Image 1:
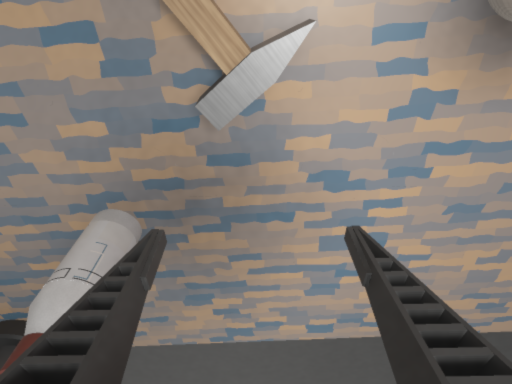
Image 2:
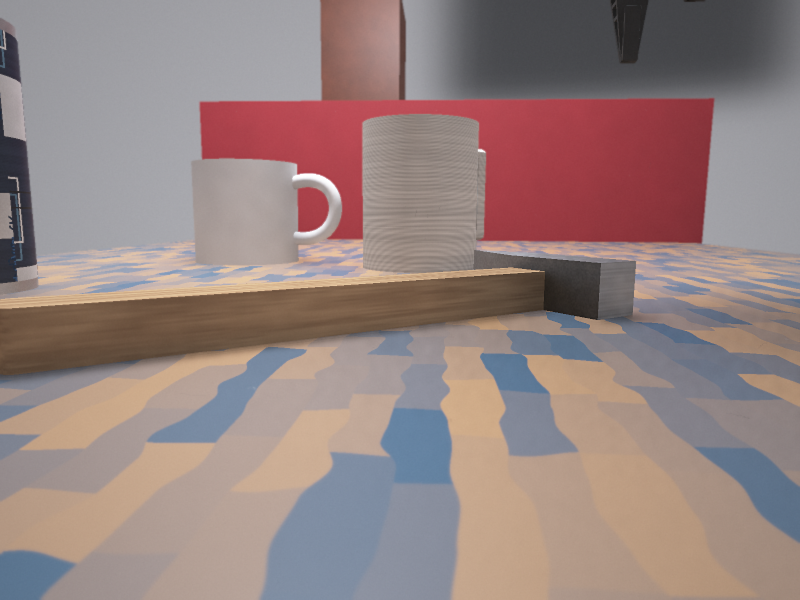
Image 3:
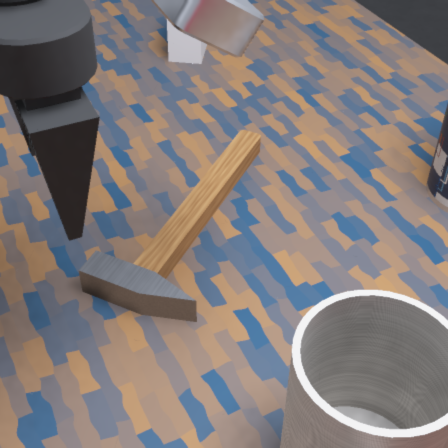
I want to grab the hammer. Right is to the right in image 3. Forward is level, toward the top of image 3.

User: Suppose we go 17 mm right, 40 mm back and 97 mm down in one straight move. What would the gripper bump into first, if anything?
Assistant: Nothing
